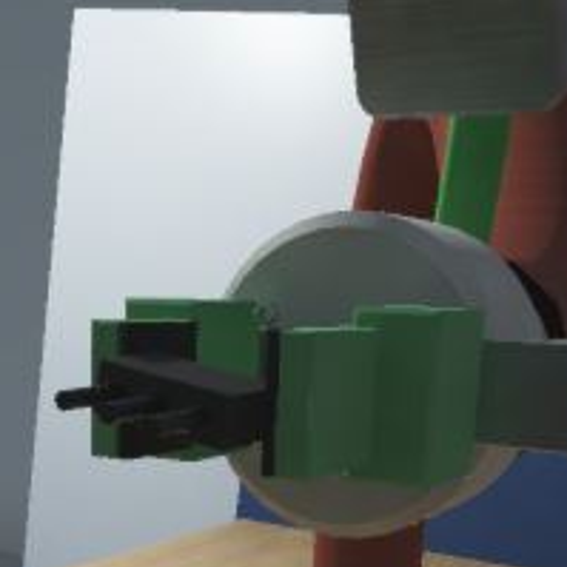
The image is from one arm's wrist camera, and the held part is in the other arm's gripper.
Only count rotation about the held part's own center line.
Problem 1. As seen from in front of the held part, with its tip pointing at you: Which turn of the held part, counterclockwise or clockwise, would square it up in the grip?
counterclockwise
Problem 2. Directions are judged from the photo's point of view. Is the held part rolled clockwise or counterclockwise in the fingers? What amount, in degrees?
clockwise, 9.9 degrees
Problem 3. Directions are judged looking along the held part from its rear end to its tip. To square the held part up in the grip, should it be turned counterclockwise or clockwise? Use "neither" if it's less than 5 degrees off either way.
clockwise
